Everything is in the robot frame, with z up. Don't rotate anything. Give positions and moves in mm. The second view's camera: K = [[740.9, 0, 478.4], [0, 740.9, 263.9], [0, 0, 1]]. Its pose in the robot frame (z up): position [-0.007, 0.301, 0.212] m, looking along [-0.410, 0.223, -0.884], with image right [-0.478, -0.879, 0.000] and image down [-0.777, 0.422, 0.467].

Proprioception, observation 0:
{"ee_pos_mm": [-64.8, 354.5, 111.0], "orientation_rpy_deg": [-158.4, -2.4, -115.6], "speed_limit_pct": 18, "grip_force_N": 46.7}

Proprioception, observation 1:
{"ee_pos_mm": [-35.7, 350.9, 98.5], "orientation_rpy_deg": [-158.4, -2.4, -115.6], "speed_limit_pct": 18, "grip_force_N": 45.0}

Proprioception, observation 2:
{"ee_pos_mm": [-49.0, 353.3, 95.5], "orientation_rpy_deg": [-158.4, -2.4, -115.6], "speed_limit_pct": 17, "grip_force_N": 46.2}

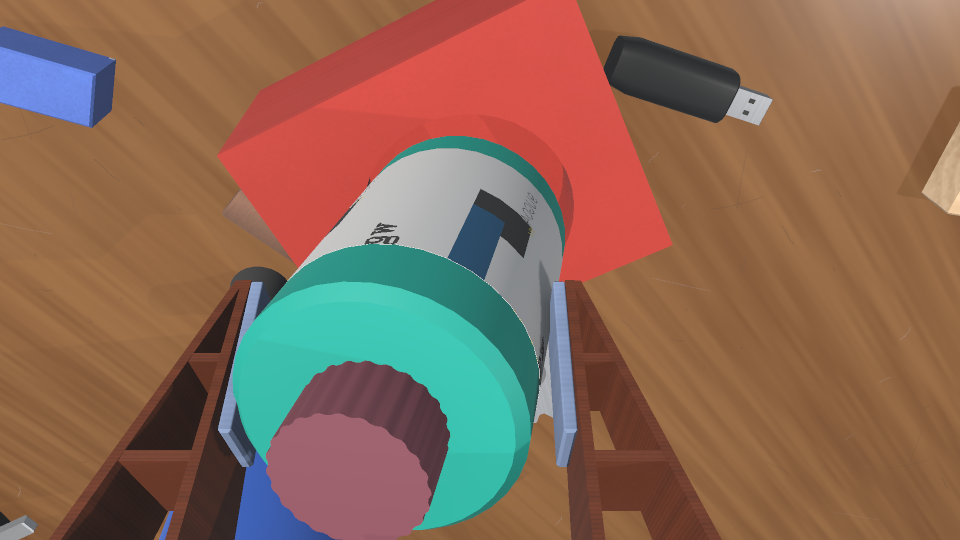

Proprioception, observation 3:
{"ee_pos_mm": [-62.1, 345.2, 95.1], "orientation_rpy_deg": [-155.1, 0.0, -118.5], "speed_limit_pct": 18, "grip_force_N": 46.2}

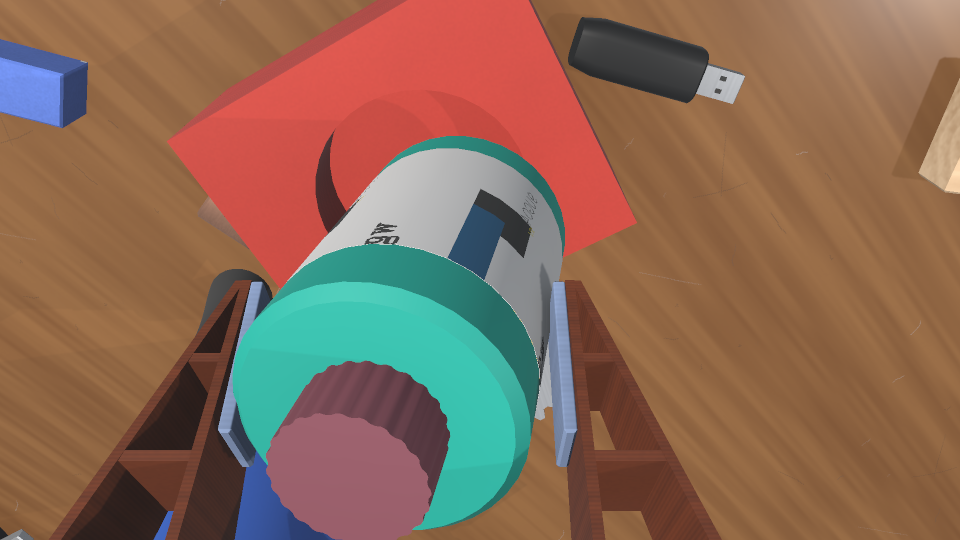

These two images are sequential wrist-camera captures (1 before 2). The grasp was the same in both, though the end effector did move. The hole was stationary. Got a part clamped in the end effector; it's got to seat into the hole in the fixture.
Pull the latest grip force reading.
46.2 N
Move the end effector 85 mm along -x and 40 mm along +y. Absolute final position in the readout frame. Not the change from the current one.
[-147.1, 385.2, 95.1]
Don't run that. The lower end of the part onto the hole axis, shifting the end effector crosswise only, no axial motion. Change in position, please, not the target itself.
[9.8, 6.2, 0.0]
